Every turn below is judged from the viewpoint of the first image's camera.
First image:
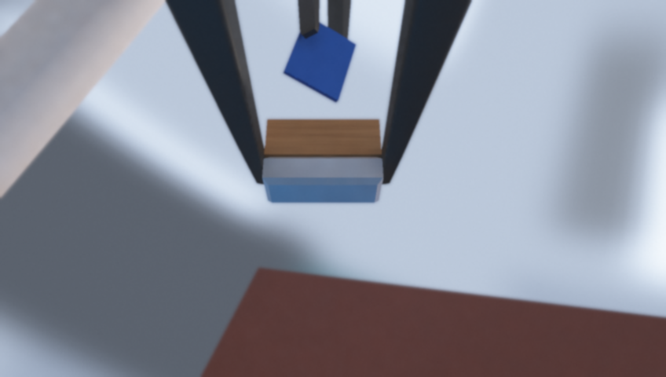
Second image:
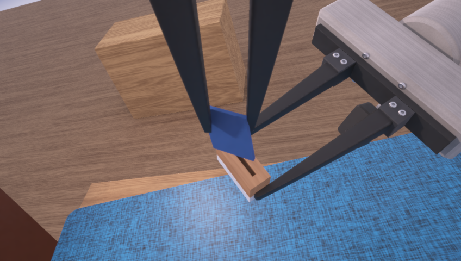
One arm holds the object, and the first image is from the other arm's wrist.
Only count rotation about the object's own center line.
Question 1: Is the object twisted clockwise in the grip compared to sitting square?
no

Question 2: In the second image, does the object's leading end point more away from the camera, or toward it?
away
